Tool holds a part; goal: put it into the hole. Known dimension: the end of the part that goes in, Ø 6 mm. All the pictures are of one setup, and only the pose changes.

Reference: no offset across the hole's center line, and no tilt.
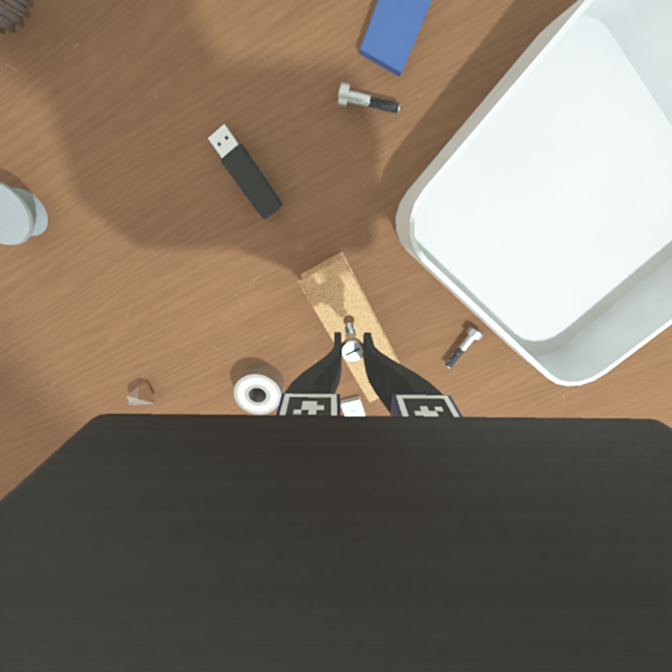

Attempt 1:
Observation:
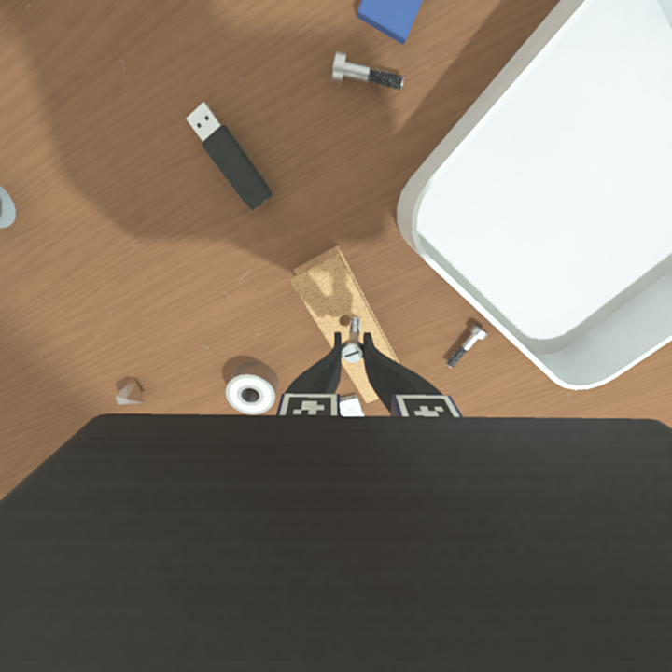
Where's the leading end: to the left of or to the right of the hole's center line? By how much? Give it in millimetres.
Right, 6.3 mm

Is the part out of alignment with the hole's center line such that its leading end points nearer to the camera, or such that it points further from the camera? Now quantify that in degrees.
Nearer, 5°

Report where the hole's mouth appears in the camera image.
[344, 320]

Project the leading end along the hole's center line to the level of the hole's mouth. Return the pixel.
[355, 320]

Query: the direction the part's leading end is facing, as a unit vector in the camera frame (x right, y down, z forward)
[0.11, -0.54, 0.84]

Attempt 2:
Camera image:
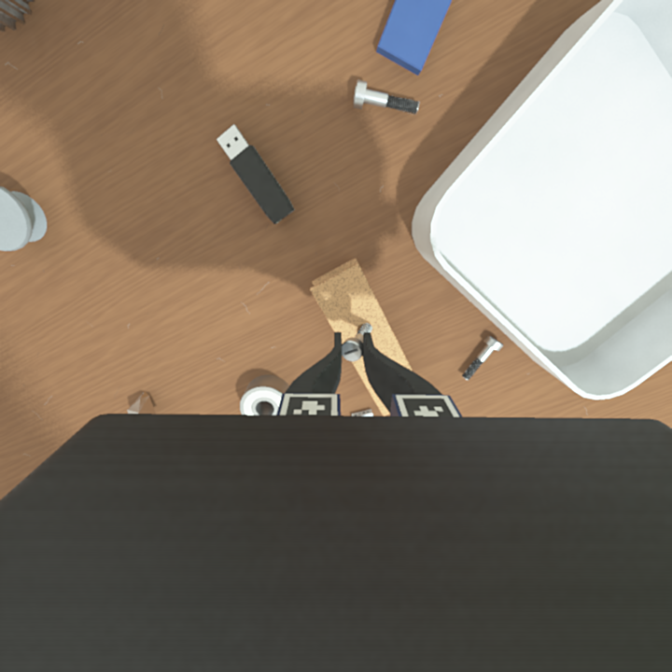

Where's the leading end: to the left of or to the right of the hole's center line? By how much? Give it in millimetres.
Right, 3.0 mm

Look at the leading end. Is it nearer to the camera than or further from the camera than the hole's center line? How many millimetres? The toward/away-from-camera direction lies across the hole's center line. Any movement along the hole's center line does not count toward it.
Nearer, 1.4 mm

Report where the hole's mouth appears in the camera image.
[362, 330]

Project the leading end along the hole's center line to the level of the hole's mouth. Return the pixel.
[367, 326]

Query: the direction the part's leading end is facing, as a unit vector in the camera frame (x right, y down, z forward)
[0.34, -0.39, 0.86]

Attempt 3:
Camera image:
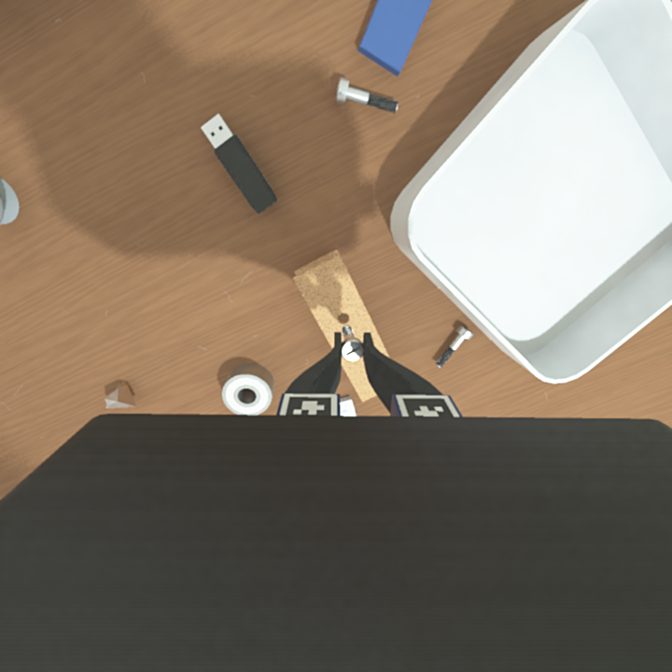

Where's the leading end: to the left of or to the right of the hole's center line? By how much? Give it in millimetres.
0.0 mm

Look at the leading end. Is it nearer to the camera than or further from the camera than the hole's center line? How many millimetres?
Further, 3.1 mm

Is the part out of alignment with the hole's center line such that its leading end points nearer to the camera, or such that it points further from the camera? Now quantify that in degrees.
Further, 2°

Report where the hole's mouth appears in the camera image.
[343, 318]

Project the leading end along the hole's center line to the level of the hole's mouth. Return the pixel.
[344, 323]

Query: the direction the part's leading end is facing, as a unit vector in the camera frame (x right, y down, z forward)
[-0.06, -0.35, 0.94]
